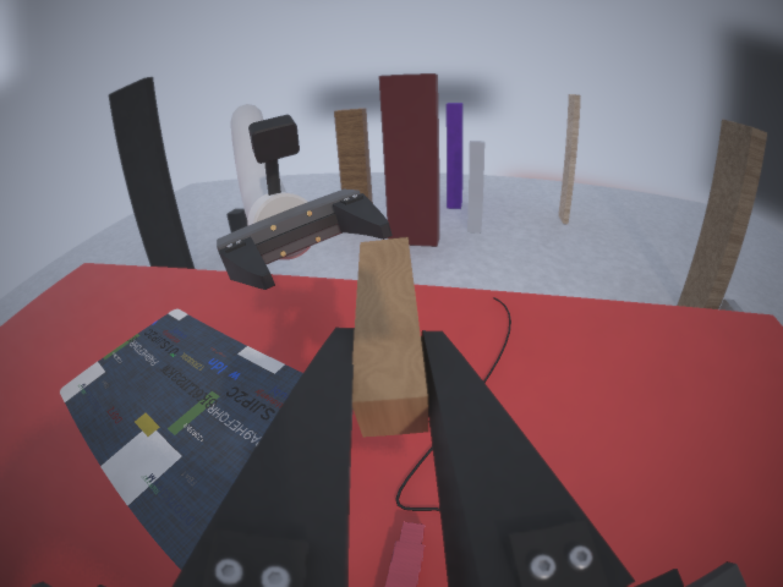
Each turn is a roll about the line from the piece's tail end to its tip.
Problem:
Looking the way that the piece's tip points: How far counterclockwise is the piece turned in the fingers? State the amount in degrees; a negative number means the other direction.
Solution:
10
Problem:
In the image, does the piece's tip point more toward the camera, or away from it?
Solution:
away
